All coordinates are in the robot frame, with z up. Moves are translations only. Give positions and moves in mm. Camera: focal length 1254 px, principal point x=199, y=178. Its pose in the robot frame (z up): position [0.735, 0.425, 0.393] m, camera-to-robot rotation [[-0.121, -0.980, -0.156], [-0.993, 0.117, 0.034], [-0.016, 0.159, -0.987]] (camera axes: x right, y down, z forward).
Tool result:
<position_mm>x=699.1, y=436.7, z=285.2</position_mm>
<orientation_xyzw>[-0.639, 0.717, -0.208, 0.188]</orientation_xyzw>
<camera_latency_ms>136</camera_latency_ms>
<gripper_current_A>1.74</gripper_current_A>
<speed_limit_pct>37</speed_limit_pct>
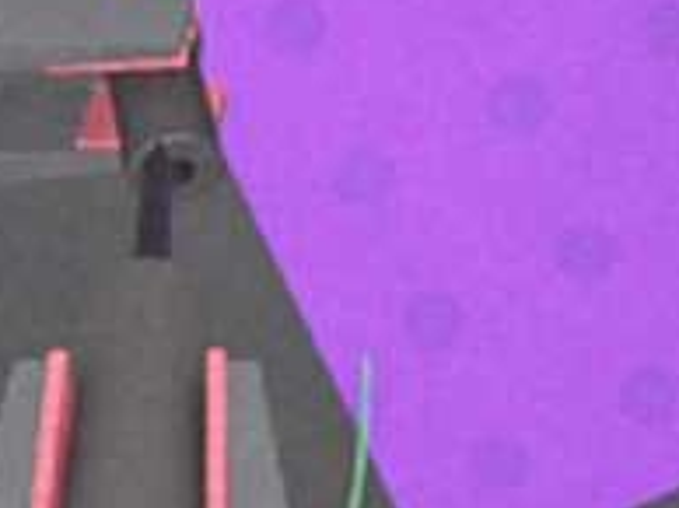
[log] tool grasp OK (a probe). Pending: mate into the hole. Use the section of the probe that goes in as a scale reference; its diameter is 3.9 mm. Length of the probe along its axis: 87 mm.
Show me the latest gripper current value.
1.74 A
